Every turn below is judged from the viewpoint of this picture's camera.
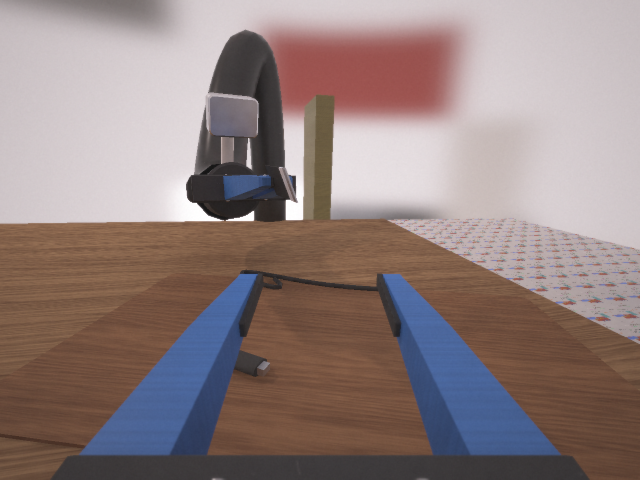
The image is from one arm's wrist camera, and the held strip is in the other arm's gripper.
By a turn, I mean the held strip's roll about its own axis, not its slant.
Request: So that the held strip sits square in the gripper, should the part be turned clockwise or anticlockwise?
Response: clockwise
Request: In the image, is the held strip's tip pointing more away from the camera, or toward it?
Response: toward
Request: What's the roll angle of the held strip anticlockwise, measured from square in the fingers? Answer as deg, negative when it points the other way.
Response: 21
